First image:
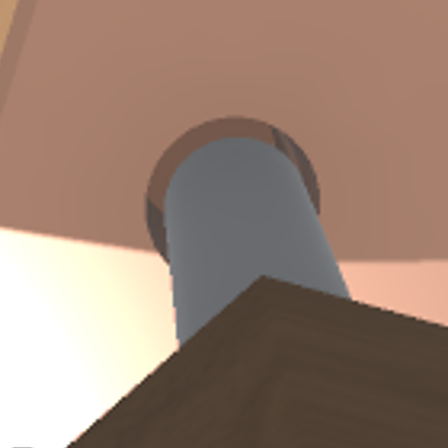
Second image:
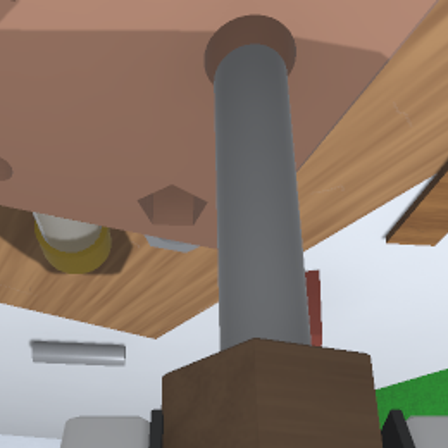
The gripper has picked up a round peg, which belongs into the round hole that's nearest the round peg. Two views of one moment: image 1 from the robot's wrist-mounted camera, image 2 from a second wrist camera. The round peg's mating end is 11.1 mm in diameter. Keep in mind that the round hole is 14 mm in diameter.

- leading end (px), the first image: (235, 207)
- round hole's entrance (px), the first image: (232, 206)
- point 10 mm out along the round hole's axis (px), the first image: (245, 229)
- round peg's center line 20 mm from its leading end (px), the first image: (258, 298)
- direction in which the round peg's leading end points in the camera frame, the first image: [0.00, -0.45, 0.89]
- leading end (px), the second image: (250, 81)
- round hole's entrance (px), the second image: (249, 60)
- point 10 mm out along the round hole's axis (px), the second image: (250, 116)
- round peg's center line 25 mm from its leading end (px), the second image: (257, 214)
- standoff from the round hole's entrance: 3.4 mm
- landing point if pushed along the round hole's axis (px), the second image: (250, 62)
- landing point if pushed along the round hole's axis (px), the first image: (231, 200)
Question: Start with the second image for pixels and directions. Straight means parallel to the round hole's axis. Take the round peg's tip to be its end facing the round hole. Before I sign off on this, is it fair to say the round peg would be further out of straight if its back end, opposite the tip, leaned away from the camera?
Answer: No
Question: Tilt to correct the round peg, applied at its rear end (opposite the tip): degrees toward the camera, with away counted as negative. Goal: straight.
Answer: -7°
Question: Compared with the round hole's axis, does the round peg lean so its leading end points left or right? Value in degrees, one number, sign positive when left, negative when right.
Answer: 2
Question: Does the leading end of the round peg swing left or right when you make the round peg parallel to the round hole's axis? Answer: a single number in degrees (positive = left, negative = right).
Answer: -2
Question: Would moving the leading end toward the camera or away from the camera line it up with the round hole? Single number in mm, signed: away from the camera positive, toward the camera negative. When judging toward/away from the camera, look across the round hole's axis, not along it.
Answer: -0.5
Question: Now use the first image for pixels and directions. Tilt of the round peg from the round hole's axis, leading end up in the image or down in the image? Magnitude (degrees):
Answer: 7° up
